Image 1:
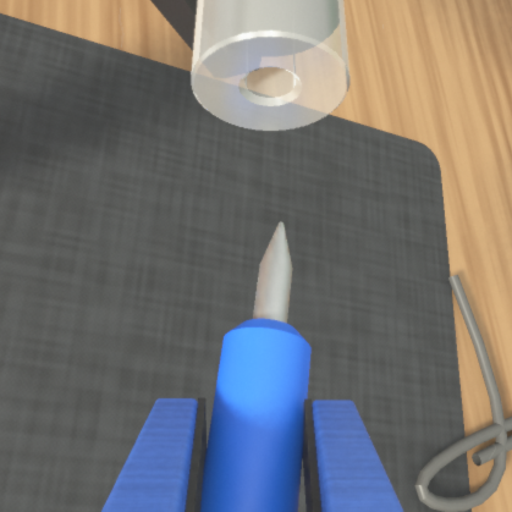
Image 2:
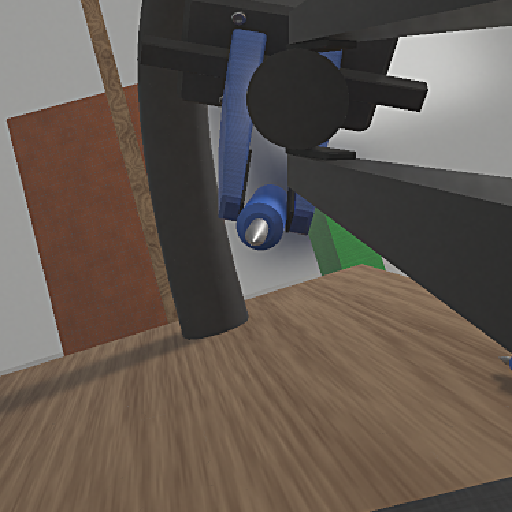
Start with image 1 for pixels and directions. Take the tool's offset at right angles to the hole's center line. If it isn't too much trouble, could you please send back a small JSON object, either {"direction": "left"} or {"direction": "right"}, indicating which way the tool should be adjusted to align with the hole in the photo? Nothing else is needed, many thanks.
{"direction": "left"}
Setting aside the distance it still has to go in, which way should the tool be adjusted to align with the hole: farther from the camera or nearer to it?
Nearer
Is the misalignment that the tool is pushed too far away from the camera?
Yes
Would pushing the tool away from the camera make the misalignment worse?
Yes
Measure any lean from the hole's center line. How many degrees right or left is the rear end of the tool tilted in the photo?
6° left.
